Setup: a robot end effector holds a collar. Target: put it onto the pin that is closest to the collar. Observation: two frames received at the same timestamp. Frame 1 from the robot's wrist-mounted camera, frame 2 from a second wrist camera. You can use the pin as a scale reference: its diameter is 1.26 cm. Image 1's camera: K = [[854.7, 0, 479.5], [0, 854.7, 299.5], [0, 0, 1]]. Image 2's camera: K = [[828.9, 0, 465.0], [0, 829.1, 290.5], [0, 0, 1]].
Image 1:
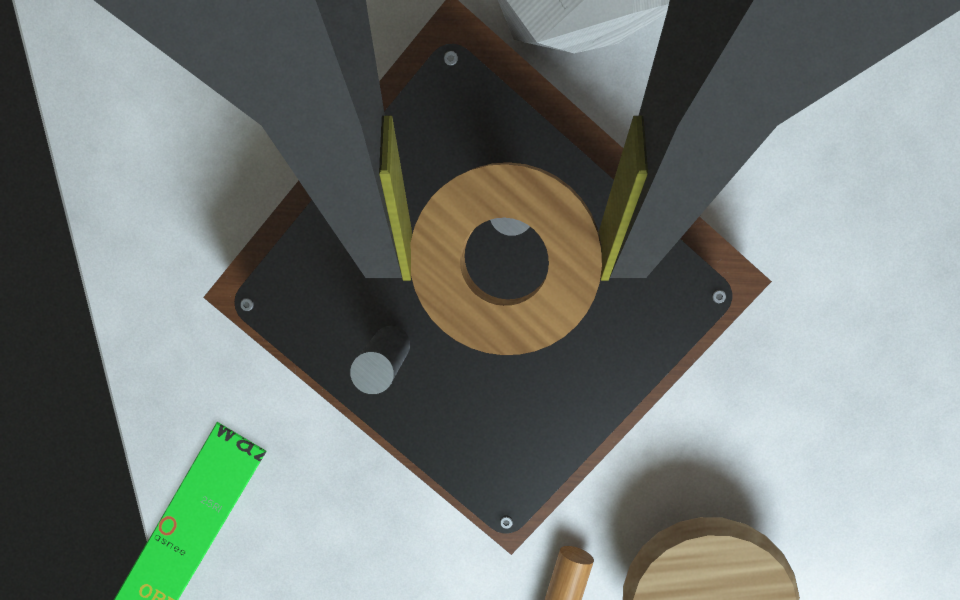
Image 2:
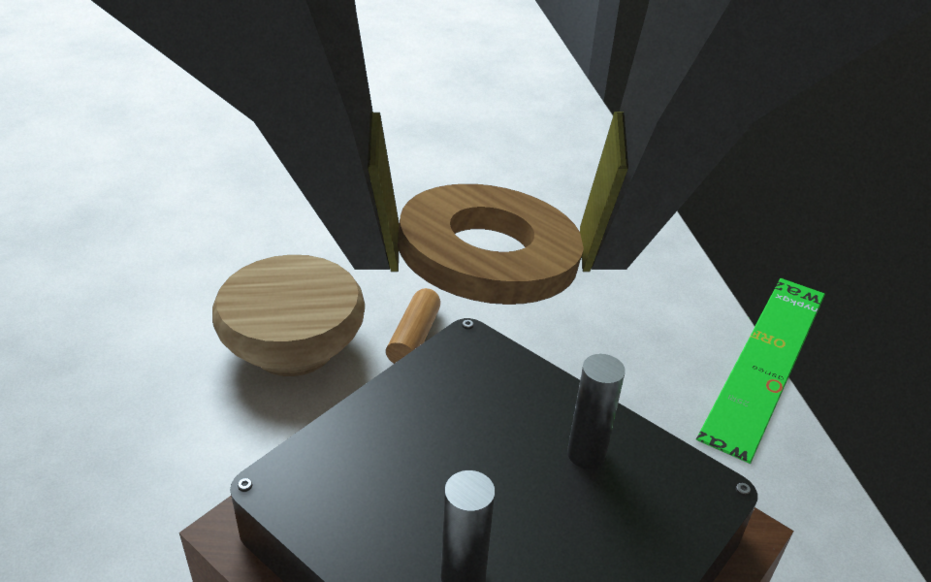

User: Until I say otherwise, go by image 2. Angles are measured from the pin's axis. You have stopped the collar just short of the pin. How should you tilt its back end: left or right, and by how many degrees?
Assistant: Left, 6°
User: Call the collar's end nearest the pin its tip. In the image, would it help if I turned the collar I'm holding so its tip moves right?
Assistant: Yes
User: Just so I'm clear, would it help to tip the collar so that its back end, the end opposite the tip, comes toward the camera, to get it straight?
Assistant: Yes
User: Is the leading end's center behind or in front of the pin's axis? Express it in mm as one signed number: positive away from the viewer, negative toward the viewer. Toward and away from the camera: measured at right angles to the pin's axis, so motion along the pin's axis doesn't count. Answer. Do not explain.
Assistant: 3.8
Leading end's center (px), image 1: (507, 257)
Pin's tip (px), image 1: (511, 213)
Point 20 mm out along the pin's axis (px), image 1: (511, 218)
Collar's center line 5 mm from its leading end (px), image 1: (504, 261)
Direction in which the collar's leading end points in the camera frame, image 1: [0.15, -0.23, 0.96]
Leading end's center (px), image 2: (488, 251)
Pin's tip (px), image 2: (469, 490)
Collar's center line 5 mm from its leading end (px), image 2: (492, 230)
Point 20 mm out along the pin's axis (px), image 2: (473, 436)
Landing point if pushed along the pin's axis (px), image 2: (470, 478)
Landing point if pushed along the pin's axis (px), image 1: (510, 226)
